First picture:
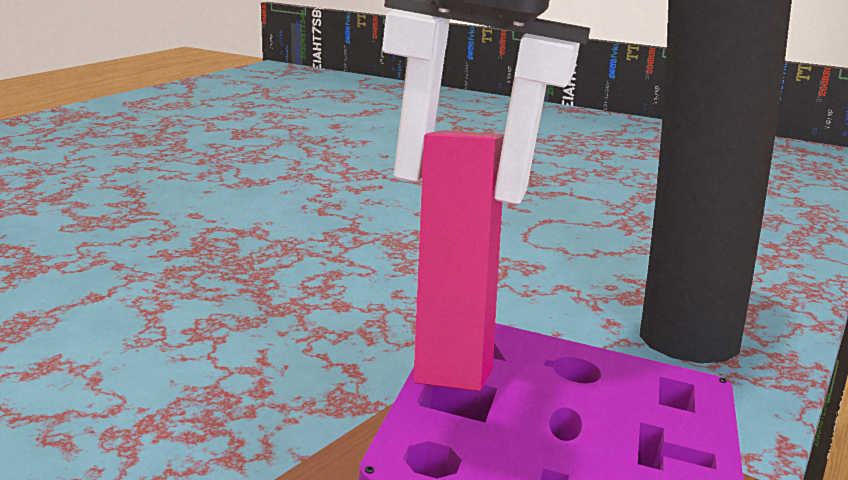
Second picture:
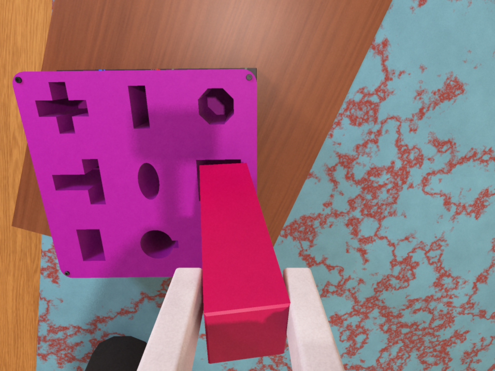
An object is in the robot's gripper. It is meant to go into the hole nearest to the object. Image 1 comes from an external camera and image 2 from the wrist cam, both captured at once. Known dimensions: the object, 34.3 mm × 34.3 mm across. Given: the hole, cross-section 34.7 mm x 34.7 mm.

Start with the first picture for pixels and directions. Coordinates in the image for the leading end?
(453, 377)

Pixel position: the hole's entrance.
(459, 396)

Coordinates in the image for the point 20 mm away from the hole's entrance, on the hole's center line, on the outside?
(465, 363)

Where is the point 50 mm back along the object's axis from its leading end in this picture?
(458, 282)

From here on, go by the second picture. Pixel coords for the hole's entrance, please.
(219, 180)

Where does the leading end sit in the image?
(223, 183)

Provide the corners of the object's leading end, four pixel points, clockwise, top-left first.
(200, 165), (245, 163), (244, 200), (203, 202)

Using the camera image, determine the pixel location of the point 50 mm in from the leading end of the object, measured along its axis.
(230, 224)

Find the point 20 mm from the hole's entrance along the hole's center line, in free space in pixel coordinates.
(217, 189)

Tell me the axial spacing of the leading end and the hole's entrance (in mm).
11.5 mm

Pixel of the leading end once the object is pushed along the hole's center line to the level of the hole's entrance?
(224, 178)

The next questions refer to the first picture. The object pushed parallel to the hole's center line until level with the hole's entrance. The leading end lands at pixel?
(450, 396)

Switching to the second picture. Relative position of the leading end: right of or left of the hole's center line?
right

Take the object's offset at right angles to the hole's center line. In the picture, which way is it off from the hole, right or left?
right

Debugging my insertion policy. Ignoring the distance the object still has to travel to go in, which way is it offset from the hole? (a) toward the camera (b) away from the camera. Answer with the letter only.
a

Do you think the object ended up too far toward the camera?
Yes

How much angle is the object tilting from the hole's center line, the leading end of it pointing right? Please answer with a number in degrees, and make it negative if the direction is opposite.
-10

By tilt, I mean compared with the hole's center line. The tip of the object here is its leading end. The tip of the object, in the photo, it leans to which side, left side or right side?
left

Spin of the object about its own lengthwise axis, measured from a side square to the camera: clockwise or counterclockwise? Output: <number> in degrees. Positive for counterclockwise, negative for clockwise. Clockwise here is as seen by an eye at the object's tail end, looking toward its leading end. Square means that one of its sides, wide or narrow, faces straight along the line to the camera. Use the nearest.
-6

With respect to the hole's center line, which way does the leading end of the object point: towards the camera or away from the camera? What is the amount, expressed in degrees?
towards, 9 degrees
